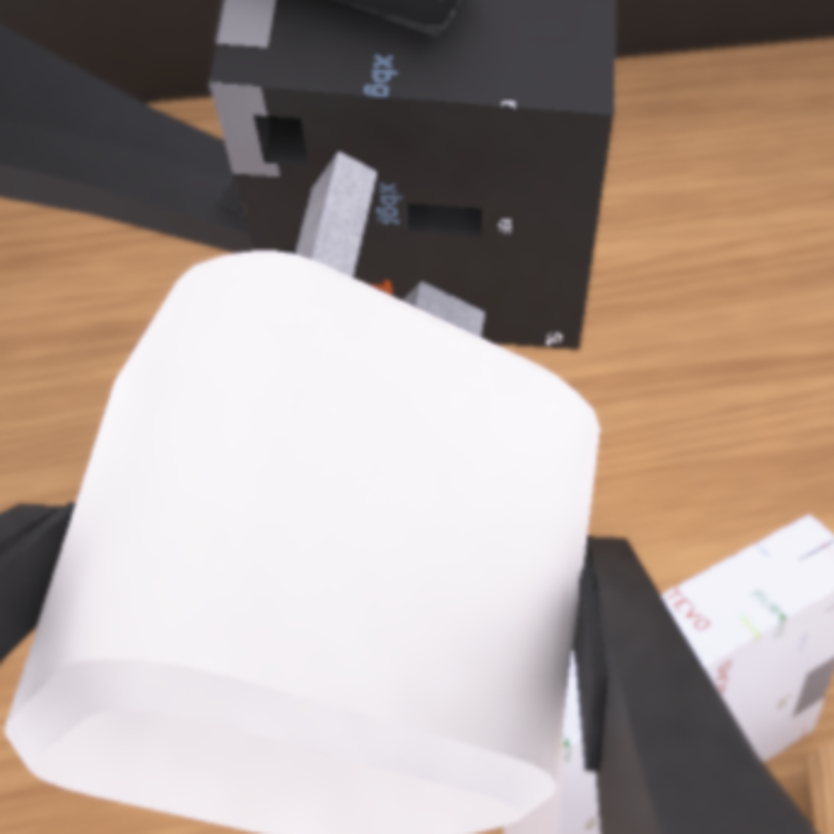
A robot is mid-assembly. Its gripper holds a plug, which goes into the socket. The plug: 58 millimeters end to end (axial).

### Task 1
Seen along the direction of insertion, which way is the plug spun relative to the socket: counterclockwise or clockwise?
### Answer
It's spun clockwise.
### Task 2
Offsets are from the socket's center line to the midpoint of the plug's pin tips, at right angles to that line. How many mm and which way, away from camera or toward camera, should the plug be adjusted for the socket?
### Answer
6 mm away from the camera.
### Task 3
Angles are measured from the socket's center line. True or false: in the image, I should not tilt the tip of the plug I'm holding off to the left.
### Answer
False
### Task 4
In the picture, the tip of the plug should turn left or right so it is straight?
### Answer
left
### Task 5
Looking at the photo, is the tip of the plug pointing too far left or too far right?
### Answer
It's pointing too far right.
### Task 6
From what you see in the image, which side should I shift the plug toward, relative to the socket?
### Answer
The left
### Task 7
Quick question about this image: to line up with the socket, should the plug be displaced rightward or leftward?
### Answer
It should be displaced leftward.
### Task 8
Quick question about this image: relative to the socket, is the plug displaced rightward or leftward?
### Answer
It's displaced rightward.
